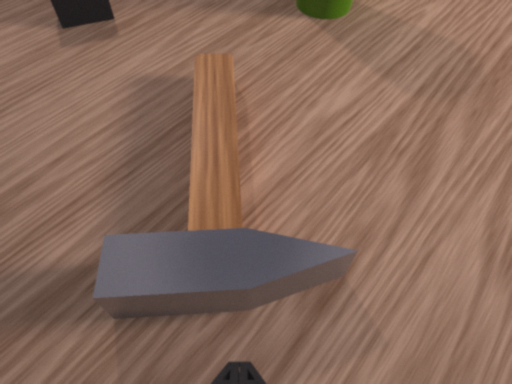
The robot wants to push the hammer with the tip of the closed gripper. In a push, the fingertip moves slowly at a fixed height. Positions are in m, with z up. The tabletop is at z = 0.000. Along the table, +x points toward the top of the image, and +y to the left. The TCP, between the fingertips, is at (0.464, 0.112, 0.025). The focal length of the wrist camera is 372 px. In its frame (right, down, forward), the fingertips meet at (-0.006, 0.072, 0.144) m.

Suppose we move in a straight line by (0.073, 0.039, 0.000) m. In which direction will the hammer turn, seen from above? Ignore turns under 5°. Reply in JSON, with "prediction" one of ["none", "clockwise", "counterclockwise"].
{"prediction": "clockwise"}
